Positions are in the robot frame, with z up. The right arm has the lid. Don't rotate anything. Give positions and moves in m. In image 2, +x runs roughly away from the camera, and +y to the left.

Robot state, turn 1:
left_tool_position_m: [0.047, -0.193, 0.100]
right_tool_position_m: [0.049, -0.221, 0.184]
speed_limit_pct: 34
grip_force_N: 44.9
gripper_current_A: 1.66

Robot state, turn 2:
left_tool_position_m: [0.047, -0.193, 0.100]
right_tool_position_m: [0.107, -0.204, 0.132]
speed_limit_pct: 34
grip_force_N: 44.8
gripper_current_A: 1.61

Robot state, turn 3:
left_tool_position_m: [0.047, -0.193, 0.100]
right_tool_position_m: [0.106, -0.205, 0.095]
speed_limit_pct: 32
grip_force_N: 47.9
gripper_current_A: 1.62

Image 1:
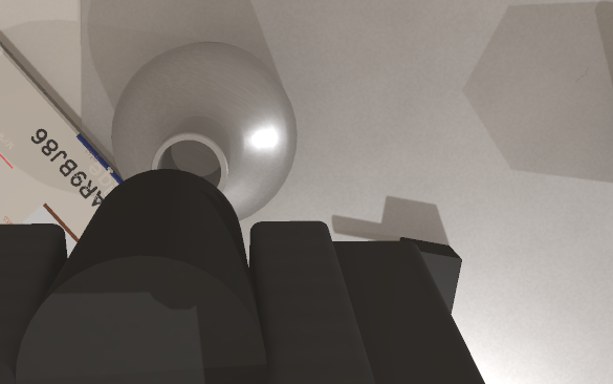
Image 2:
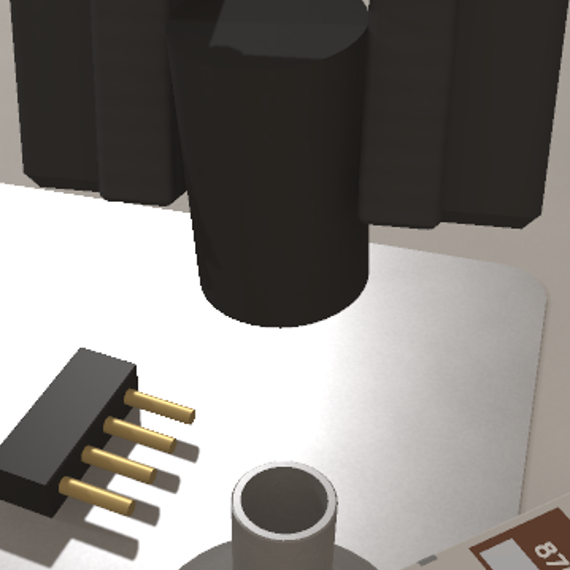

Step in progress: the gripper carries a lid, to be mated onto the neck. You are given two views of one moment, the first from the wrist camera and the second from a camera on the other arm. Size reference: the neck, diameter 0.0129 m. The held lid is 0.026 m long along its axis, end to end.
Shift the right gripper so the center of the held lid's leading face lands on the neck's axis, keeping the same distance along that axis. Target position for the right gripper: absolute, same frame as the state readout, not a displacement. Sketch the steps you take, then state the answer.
Now at [0.106, -0.205, 0.095]
Move by [0.000, -0.001, 0.000]
x: 0.106 + 0.000 = 0.106
y: -0.205 - 0.001 = -0.206
z: 0.095 + 0.000 = 0.095
Final answer: [0.106, -0.206, 0.095]

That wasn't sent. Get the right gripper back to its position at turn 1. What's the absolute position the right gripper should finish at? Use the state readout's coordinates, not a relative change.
[0.049, -0.221, 0.184]
